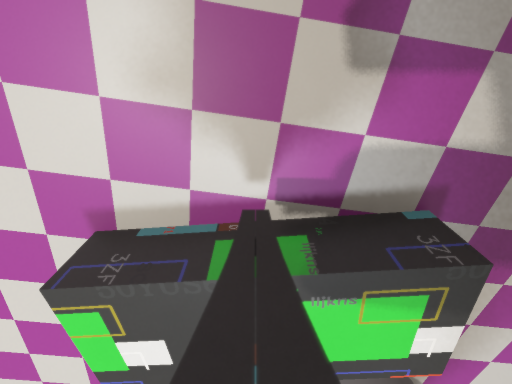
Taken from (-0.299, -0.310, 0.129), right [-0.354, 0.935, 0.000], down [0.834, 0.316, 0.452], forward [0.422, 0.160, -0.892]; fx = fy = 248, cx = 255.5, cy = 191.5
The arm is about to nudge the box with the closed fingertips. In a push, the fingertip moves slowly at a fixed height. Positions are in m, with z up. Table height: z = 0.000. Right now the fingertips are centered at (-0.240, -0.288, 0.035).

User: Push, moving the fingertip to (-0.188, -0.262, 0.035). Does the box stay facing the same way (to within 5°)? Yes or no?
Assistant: Yes

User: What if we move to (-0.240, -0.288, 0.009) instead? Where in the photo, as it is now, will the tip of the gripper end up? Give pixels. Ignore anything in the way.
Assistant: (255, 196)

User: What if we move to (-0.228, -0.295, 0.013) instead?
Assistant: (236, 213)

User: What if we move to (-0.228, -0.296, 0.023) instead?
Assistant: (232, 222)

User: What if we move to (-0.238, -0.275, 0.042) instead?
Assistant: (281, 243)

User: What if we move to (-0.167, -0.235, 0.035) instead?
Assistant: (293, 341)

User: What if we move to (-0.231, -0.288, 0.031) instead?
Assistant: (249, 233)
